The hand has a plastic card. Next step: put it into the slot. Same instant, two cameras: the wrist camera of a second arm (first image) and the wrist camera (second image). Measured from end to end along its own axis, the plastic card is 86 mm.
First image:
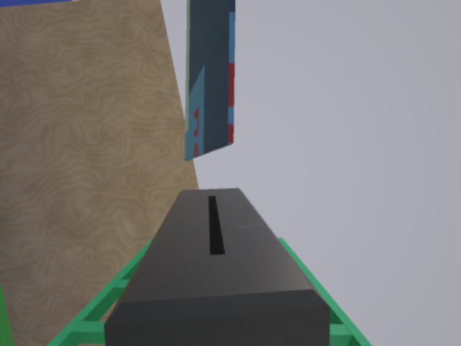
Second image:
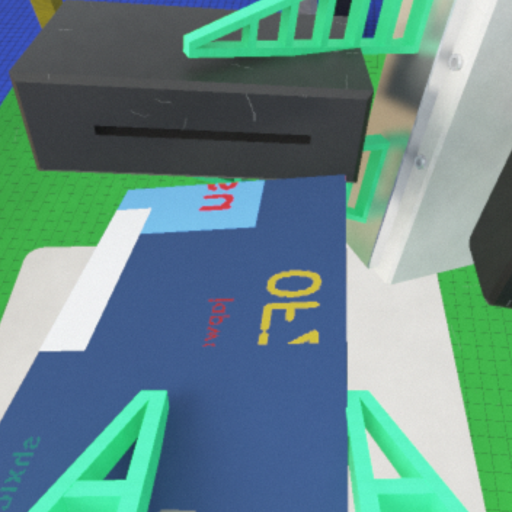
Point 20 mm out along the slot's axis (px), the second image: (197, 179)
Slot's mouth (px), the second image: (204, 135)
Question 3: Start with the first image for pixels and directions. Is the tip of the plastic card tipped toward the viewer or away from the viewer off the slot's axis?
Toward
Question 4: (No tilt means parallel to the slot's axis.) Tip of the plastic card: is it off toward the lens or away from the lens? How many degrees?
Toward the lens, 6°
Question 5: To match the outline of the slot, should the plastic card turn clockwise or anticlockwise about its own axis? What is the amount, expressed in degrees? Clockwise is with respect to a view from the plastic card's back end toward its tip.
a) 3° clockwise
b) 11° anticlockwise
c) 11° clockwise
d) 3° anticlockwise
c
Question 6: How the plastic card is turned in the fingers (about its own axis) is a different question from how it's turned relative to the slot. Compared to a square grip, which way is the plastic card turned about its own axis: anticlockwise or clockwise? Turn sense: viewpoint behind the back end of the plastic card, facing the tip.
Anticlockwise
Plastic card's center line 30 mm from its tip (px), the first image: (201, 31)
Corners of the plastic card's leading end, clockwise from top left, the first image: (185, 160), (225, 145), (231, 145), (187, 160)
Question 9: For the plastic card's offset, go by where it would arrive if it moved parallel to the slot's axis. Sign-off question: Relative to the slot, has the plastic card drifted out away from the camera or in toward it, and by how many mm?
In toward the camera, 8.5 mm
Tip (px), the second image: (234, 183)
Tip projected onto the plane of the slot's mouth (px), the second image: (237, 147)
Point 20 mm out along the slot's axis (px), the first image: (211, 142)
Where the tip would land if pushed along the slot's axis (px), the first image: (202, 224)
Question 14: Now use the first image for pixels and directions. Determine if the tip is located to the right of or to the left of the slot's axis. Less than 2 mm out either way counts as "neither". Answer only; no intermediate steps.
Left
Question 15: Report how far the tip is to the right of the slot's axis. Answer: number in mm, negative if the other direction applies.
-3.2
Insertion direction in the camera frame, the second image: [-0.03, -0.69, 0.72]
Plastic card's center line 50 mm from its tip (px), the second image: (191, 335)
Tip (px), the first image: (199, 155)
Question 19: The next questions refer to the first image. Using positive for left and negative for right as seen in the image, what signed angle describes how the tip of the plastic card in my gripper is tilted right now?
3°
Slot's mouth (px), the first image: (213, 214)
